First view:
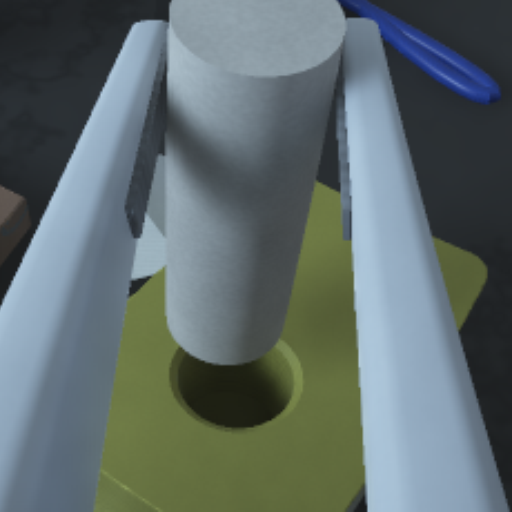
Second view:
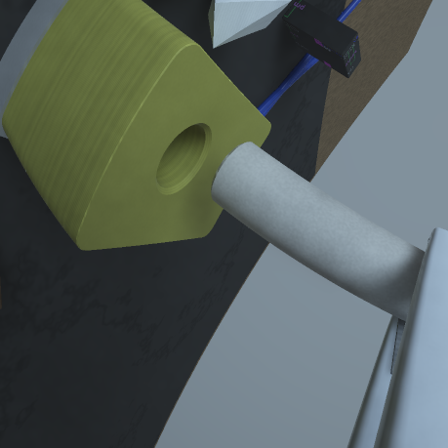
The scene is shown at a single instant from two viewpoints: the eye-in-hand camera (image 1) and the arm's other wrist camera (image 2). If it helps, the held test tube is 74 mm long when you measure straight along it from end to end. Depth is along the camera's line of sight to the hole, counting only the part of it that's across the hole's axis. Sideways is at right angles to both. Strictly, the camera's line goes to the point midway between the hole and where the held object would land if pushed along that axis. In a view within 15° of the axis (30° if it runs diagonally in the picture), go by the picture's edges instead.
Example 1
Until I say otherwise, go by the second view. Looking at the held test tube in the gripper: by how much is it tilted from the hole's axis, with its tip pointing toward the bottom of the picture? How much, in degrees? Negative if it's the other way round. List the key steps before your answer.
Tip at (231, 170)
50 mm back along its center line: (381, 268)
If it were straight, that would be at (381, 268)
The difference has a component of 0.2 px toward the bottom of the picture
At about 3.57 px/mm, that's 0.2 / 3.57 = 0.1 mm
Its tail end leans asin(0.1 / 50) = 0° that way
So: 0
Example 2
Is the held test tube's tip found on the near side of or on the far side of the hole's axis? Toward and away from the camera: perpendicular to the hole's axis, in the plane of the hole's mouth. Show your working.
The second view: tip at (231, 170), hole at (185, 159)
The first view: tip at (225, 318), hole at (236, 376)
Let g be the gap along the axis, d the offset away from the second view's camera, and s the offset downward in the second view
s ≈ -6.1 mm
In the second view it looks 12.5 mm out along the axis: 0.88 g + 0.47 d + 0.02 s = 12.5
In the first view it looks -3.3 mm across the axis (right is positive): 0.59 d + 0.81 s = -3.3
Solving: g = 12.9 mm, d = 2.8 mm
So: Far side
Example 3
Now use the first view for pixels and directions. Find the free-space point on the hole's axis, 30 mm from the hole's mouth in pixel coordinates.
(247, 303)
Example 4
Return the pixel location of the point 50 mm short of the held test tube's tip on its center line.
(243, 146)
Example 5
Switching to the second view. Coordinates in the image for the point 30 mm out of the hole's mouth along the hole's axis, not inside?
(265, 222)
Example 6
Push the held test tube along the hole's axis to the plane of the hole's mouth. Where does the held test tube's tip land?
(200, 145)
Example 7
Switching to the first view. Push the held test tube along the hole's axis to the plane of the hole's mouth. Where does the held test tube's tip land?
(222, 348)
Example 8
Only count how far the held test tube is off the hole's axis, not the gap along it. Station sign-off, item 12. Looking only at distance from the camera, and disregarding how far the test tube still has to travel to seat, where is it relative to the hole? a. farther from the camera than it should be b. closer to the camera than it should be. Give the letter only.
a
